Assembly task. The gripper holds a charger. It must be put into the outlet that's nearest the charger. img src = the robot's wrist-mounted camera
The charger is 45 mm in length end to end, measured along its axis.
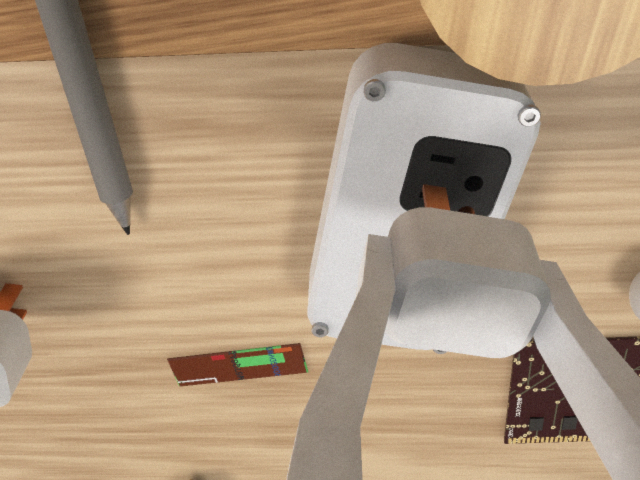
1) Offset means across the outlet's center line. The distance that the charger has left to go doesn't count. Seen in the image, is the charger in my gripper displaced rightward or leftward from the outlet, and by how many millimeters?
Leftward, 4 mm

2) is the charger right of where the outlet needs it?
no

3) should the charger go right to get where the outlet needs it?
yes

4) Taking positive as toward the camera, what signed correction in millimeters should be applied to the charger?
+2 mm

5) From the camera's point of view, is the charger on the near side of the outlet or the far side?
The far side.

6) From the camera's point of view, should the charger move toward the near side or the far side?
Toward the near side.
